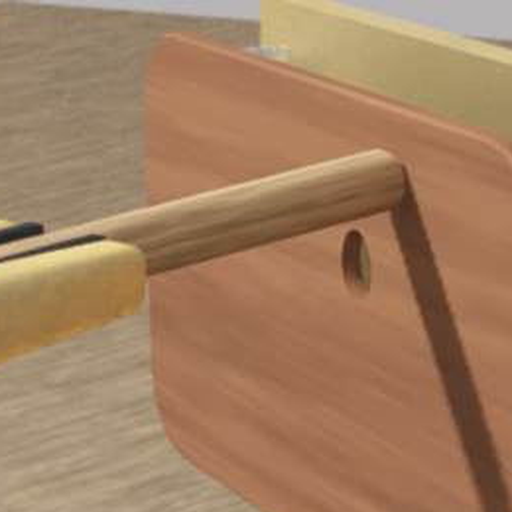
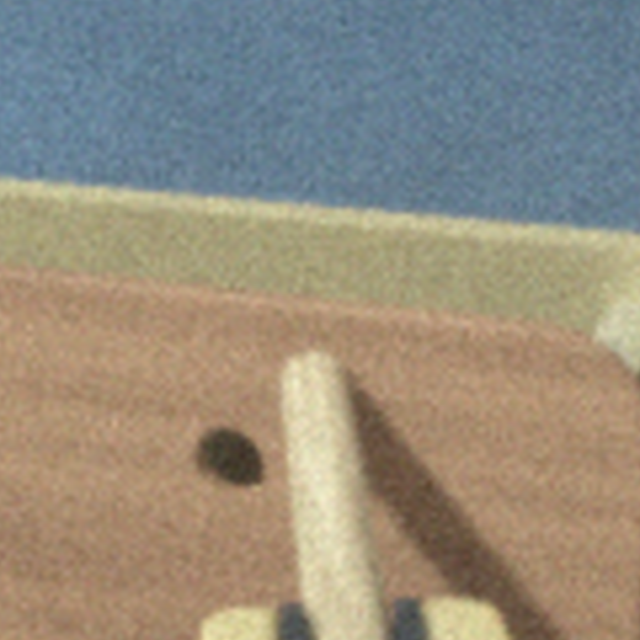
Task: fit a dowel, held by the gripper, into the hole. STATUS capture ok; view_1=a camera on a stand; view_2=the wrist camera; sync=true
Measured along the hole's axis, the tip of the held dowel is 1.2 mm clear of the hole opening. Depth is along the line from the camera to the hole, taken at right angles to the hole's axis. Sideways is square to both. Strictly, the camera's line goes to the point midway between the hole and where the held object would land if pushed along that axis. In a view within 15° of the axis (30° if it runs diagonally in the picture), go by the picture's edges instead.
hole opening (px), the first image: (356, 266)
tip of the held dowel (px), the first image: (383, 179)
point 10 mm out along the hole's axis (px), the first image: (256, 276)
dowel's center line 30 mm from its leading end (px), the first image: (148, 242)
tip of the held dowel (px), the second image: (313, 381)
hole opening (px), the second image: (229, 462)
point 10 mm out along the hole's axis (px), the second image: (182, 512)
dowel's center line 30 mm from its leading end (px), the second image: (339, 564)
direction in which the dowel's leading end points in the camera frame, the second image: [0.00, -0.52, 0.85]
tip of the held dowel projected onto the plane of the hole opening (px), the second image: (319, 375)
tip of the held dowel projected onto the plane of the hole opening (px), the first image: (395, 178)
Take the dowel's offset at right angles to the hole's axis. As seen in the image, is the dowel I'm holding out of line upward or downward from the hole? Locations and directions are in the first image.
upward
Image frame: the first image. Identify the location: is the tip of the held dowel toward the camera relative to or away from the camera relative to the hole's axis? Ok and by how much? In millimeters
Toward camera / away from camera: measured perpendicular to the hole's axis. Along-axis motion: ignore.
toward, 10.9 mm
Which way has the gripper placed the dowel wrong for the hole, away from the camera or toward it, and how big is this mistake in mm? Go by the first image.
Toward the camera, 10.9 mm.
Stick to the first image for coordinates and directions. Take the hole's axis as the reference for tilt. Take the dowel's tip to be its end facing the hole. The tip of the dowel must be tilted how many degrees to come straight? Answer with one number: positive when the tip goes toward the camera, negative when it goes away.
+24°
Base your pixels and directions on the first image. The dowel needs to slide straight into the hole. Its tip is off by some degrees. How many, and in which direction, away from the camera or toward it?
24 degrees, away from the camera.
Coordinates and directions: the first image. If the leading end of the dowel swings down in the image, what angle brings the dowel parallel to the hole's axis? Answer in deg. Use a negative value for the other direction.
7
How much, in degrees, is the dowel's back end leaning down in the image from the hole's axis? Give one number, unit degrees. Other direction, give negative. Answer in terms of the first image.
7
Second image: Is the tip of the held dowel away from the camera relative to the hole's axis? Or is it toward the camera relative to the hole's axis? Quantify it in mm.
toward, 13.4 mm
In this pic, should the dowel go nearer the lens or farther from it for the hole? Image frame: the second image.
Farther
